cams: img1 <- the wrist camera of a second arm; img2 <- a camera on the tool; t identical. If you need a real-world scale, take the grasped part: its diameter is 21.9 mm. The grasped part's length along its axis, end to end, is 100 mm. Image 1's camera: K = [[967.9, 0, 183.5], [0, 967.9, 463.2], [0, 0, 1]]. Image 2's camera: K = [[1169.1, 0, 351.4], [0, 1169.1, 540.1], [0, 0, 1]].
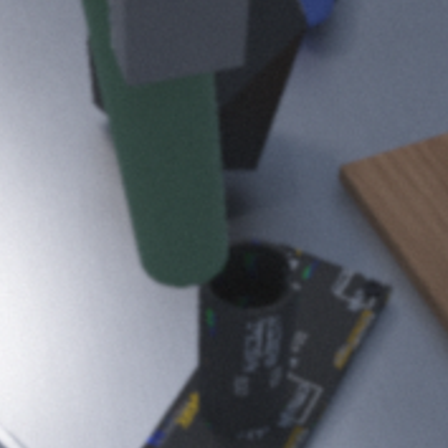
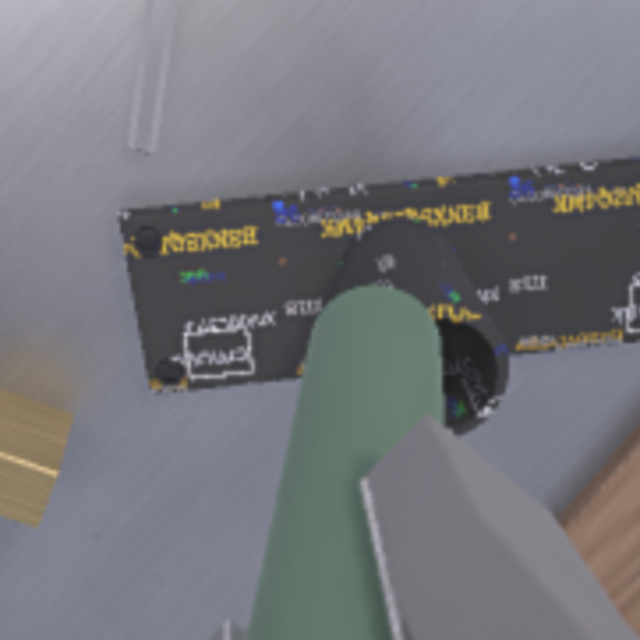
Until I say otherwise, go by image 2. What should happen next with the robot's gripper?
Tilt the grasped part's tail end 8° to the right and 3° further from the camera, pivoting on its tip. Move the grasped part 8.7 mm to the right and 15.4 mm further from the camera. Then push it straight in.
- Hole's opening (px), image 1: (250, 275)
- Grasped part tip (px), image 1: (183, 250)
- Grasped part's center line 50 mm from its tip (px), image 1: (159, 94)
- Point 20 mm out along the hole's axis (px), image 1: (254, 218)
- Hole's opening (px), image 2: (437, 376)
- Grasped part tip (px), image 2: (375, 348)
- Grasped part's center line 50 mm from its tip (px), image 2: (363, 489)
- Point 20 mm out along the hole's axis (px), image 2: (456, 423)
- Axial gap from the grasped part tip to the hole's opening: 14.1 mm
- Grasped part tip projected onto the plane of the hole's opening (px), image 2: (366, 318)
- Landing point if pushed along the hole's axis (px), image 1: (183, 289)
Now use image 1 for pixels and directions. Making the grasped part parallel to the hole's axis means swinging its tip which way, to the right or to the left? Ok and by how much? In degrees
Left, 5°
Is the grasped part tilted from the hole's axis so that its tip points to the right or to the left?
Right
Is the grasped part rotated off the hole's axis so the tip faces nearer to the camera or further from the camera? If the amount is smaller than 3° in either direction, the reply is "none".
Further
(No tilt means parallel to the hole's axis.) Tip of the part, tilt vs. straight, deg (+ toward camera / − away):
-7°
